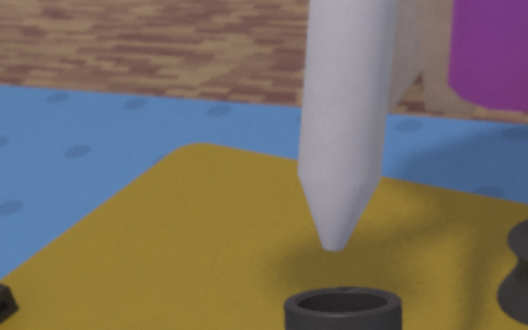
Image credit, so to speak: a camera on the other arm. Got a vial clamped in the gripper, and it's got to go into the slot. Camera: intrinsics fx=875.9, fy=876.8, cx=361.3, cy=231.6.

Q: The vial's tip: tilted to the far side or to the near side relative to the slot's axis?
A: Far side
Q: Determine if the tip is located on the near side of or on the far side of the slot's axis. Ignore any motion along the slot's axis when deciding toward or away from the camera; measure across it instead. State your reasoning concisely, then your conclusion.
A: Tip at [333, 248], slot at [342, 299]
Gap along the axis ≈ 9.4 mm
Pushed straight in, it lands at [334, 294]
Its miss has a component of 5.3 px to the far side
Scale that way ≈ 1.22 px/mm
Offset = 5.3 / 1.22 = 4.3 mm
Final answer: Far side
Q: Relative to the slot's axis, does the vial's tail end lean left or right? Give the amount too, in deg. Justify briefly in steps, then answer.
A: Tip at [333, 248]
30 mm back along its center line: [345, 94]
If it were straight, that would be at [328, 93]
The difference has a component of 17.1 px right
At about 5.27 px/mm, that's 17.1 / 5.27 = 3.2 mm
Its tail end leans asin(3.2 / 30) = 6° that way, so its tip points left
Final answer: Right, 6 degrees
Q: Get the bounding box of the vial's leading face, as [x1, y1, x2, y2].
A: [322, 245, 343, 250]
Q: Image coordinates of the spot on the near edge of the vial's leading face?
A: [332, 250]
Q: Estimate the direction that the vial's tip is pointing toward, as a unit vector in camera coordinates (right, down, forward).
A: [-0.09, 0.97, 0.23]
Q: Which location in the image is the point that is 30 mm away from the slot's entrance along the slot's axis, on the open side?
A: [338, 144]
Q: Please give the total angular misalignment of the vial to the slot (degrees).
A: 7 degrees
